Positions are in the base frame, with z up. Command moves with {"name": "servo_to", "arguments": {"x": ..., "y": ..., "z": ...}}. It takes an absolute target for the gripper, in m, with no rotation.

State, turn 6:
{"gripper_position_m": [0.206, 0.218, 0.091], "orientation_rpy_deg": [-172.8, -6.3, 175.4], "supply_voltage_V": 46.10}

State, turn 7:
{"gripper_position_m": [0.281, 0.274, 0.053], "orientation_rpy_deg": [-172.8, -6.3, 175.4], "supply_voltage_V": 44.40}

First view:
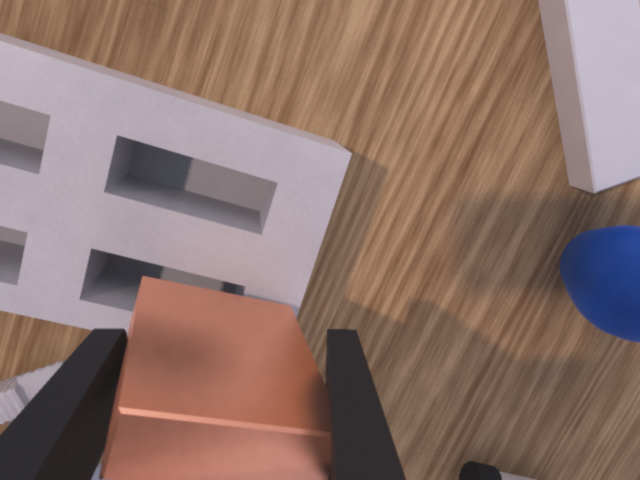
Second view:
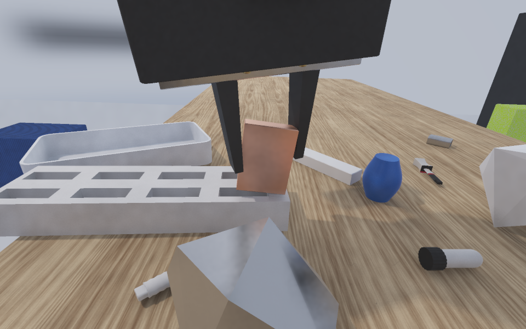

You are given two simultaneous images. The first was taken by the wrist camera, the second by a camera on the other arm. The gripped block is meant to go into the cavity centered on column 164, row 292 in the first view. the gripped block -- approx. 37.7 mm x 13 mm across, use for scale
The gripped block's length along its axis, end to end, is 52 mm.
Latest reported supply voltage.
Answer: 44.40 V
